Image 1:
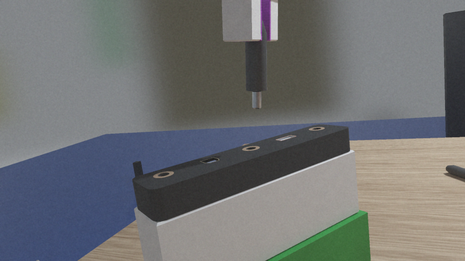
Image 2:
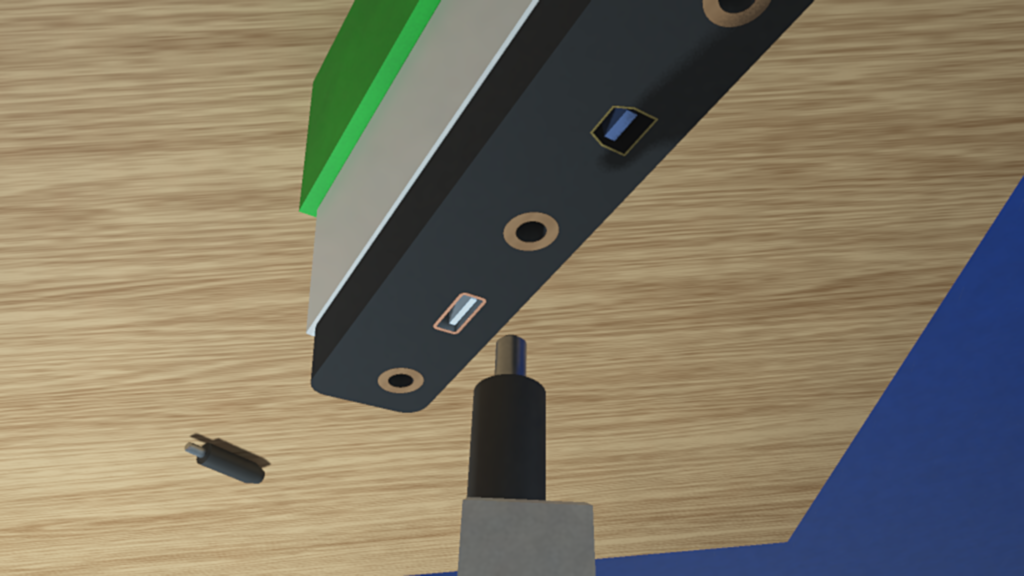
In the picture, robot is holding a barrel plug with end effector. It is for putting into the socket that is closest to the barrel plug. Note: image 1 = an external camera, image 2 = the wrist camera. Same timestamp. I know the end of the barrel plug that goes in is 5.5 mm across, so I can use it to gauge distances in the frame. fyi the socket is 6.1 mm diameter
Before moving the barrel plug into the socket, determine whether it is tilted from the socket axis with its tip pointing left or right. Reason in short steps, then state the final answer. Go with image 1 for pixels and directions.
Tip at (256, 108)
30 mm back along its center line: (256, 56)
If it were straight, that would be at (250, 57)
The difference has a component of 5.4 px right
At about 1.74 px/mm, that's 5.4 / 1.74 = 3.1 mm
Its back end leans asin(3.1 / 30) = 6° that way, so its tip points left
=> left
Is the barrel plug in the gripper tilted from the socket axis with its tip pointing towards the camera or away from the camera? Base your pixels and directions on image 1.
away
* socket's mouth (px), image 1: (251, 148)
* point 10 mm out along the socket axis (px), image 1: (249, 132)
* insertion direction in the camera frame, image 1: [0.13, 0.97, 0.18]
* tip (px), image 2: (511, 340)
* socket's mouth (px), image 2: (531, 231)
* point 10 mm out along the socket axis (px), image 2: (536, 270)
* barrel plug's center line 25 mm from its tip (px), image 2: (507, 469)
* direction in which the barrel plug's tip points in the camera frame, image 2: [0.02, -0.78, 0.63]
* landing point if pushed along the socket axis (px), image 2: (501, 242)
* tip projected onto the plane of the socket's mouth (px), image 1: (261, 147)
